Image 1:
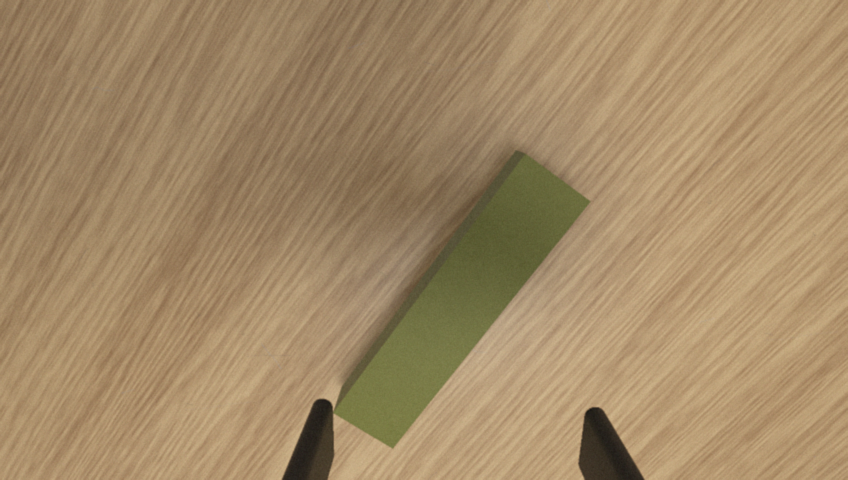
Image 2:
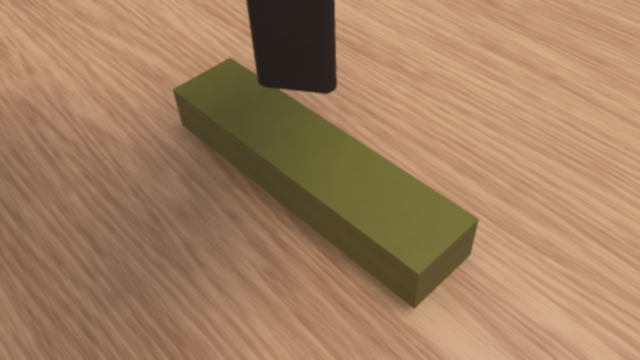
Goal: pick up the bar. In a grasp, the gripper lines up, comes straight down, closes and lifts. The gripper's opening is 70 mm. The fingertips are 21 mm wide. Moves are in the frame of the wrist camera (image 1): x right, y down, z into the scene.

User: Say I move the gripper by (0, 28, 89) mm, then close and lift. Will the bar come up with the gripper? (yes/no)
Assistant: no

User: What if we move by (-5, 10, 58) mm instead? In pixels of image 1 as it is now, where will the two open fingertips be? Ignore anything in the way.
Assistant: (350, 394) and (520, 399)

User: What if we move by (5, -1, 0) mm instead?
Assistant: (350, 423) and (595, 431)
